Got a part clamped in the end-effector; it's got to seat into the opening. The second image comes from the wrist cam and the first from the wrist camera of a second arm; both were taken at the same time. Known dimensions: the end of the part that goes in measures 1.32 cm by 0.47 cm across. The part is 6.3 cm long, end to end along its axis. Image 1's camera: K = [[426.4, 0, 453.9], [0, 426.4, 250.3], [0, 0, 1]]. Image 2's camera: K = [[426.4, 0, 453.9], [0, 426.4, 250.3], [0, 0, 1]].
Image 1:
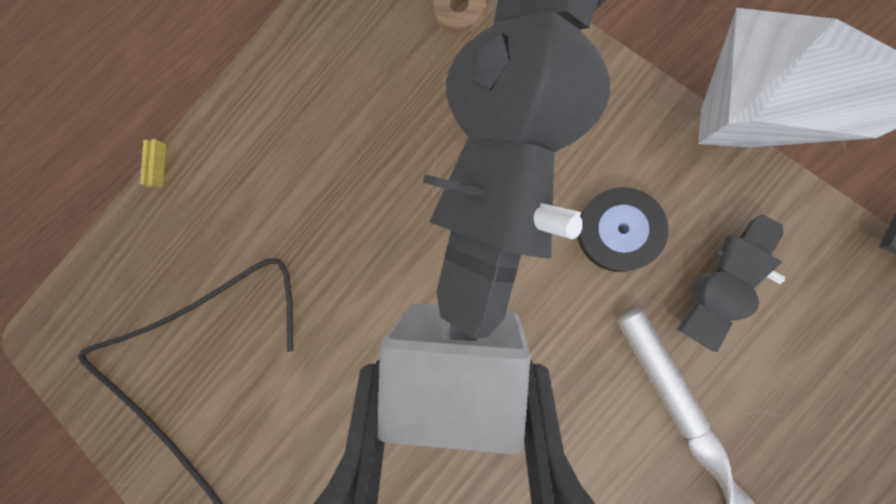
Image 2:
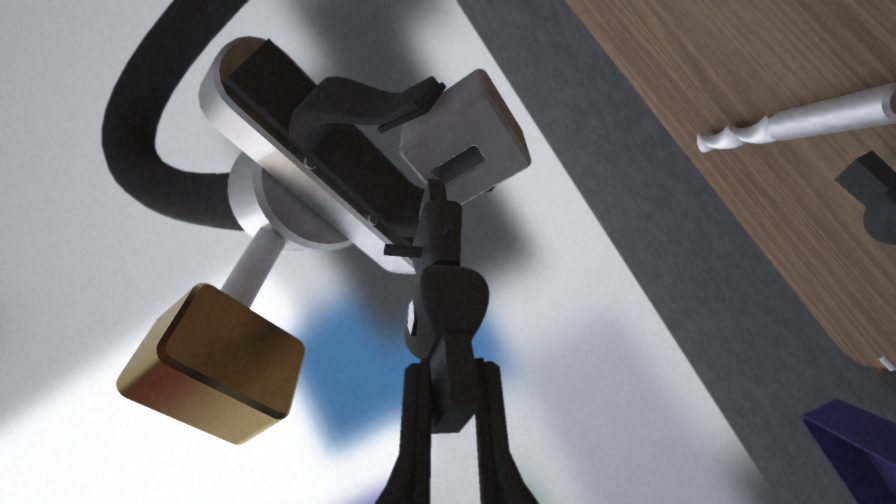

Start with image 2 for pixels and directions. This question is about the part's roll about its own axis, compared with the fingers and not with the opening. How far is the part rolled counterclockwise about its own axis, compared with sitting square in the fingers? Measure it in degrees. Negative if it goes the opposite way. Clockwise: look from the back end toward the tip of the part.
-15

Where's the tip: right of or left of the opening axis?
left

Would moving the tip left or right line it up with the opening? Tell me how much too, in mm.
8 mm right

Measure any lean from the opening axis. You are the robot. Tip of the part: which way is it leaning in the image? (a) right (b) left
b

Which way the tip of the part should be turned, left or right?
It should be turned to the right.

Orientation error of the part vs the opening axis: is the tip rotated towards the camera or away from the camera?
towards

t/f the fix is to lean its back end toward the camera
true

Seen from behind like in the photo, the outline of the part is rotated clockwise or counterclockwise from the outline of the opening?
counterclockwise

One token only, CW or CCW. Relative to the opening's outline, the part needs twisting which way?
CW

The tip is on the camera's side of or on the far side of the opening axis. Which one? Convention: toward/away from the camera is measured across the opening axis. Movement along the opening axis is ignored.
far side

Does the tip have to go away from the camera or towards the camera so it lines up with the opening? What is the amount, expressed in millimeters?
6 mm towards
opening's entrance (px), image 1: (462, 327)
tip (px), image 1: (462, 327)
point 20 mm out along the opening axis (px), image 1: (468, 223)
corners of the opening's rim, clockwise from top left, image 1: (450, 316), (478, 318), (477, 340), (443, 337)
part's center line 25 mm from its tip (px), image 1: (499, 180)
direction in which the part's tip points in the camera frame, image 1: [-0.23, 0.96, 0.14]
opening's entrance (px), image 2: (458, 166)
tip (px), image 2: (430, 191)
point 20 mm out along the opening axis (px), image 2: (461, 210)
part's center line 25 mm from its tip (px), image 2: (438, 261)
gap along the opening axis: 3 mm
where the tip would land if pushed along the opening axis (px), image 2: (430, 185)
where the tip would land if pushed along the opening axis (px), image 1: (462, 344)

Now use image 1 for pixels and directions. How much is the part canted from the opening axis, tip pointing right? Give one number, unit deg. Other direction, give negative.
-10

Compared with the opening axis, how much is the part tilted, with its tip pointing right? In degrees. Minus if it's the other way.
-10

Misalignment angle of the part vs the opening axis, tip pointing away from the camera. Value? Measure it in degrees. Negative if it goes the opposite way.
1

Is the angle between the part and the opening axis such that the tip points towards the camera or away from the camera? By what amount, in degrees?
1° away
